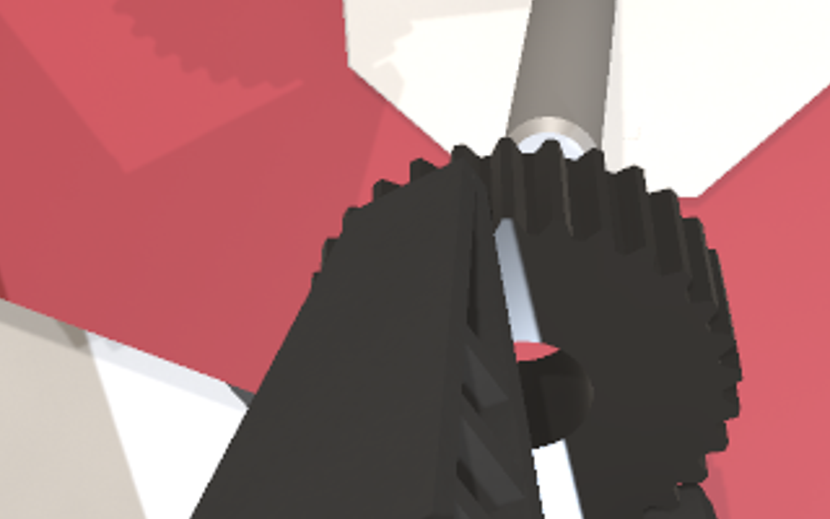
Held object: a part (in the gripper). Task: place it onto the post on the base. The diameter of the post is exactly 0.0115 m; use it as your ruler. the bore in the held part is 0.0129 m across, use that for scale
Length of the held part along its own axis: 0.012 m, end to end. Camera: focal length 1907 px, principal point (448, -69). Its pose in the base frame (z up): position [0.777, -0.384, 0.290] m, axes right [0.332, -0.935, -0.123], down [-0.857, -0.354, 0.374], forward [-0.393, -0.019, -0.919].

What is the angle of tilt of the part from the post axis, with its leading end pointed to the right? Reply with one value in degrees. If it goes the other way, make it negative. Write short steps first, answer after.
Leading end at (517, 309)
10 mm back along its center line: (520, 380)
If it were straight, that would be at (507, 370)
The difference has a component of 14.5 px to the right
At about 10.97 px/mm, that's 14.5 / 10.97 = 1.3 mm
Its tail end leans asin(1.3 / 10) = 7° that way, so its leading end points to the left
Answer: -7
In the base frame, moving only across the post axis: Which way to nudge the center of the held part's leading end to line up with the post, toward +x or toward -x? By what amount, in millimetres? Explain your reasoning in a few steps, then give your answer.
Move to the right ≈ 1.0 mm, along [0.22, -0.97, 0.00]
Move further from the camera ≈ 5.7 mm, along [-0.97, -0.22, 0.00]
x: 1.0 × 0.22 + 5.7 × -0.97 = -5.3 mm
Answer: -x, 5.3 mm
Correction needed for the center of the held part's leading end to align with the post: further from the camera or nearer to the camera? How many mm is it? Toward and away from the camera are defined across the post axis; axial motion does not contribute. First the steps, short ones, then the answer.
Leading end at (517, 309), post at (549, 166)
Gap along the axis ≈ 38.6 mm
Pushed straight on, it lands at (547, 122)
Its miss has a component of 43.3 px nearer to the camera
Scale that way ≈ 7.65 px/mm
Offset = 43.3 / 7.65 = 5.7 mm
Answer: further, 5.7 mm
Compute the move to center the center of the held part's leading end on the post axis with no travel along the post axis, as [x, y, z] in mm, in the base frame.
[-5.3, -2.3, 0.0]
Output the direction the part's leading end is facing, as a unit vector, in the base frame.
[0.06, 0.15, -0.99]
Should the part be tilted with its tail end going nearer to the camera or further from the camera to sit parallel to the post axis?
nearer
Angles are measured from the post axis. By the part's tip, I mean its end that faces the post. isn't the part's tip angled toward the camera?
yes
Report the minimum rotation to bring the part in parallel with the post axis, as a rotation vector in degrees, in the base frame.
[-9, 4, 0]
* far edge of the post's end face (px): (544, 199)
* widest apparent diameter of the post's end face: 77 px
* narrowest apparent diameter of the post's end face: 67 px
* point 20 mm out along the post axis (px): (535, 258)
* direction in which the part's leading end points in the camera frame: [0.00, -0.48, 0.88]
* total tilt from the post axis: 9°
